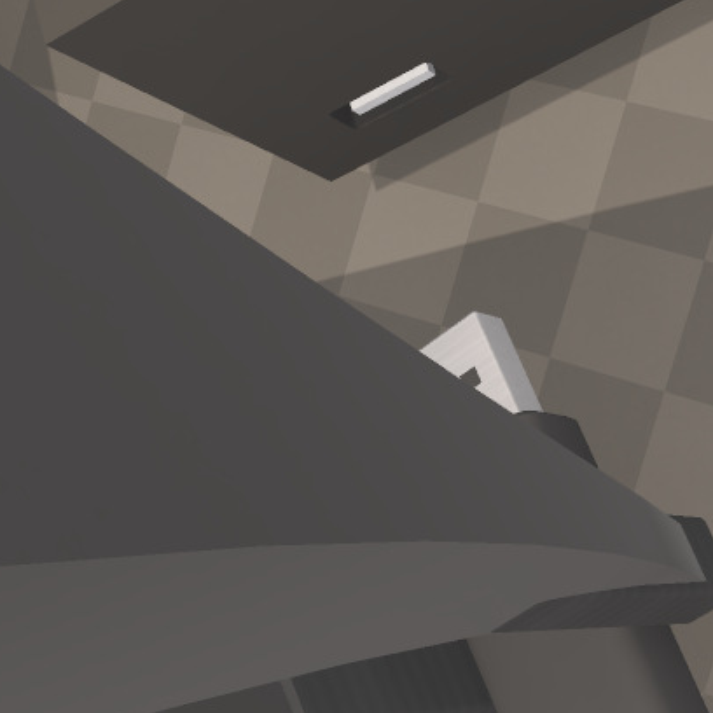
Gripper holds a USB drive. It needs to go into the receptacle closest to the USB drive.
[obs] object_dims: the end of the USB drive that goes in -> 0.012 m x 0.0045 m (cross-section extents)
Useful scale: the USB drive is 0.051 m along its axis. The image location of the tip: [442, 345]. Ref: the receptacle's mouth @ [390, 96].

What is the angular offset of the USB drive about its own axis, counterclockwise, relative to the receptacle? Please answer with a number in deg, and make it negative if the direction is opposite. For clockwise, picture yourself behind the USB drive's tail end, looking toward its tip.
6

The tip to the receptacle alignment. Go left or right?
Right

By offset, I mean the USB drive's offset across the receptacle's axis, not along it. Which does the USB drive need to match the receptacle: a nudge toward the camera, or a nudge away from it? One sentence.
It needs a nudge away from the camera.

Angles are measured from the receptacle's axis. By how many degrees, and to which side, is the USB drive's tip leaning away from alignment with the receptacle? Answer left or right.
7 degrees, left

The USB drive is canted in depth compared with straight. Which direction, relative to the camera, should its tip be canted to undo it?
Toward the camera

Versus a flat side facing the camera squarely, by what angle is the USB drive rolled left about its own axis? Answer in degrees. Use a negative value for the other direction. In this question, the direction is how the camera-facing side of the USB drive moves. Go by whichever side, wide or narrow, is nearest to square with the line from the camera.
31

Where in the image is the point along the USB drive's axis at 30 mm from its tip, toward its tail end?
[563, 621]

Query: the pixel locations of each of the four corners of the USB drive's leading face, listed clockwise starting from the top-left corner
[383, 374], [473, 309], [501, 316], [413, 379]

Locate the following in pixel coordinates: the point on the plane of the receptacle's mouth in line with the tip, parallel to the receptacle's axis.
[365, 81]

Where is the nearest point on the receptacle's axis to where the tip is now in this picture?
[467, 353]

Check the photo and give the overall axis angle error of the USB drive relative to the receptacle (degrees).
7°
